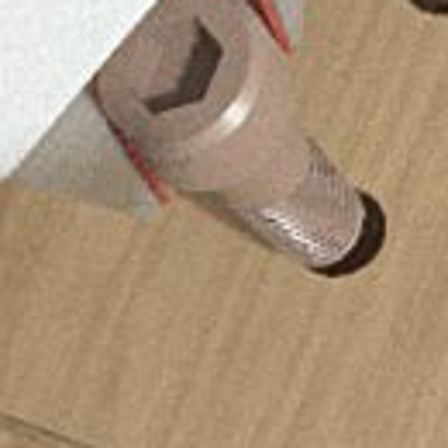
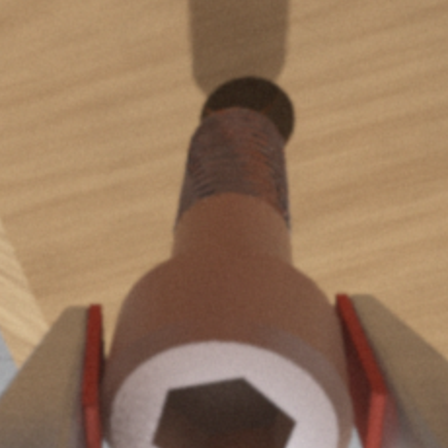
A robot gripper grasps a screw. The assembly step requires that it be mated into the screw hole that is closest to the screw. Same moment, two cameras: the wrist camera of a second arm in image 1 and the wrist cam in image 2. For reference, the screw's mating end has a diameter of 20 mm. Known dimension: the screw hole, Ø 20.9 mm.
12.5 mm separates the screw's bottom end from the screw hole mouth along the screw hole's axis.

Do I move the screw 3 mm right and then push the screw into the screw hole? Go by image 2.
No. Tilt the screw's rear end 6° right, pivoting on its leading end. Then make that move, and push it straight in.
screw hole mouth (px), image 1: [338, 231]
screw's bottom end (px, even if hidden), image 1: [318, 221]
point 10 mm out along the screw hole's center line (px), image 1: [327, 211]
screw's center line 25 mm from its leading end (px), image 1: [278, 179]
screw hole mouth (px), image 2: [247, 121]
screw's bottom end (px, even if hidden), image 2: [236, 150]
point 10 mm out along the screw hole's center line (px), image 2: [251, 140]
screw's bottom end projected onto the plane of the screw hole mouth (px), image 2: [231, 126]
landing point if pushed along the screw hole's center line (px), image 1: [333, 246]
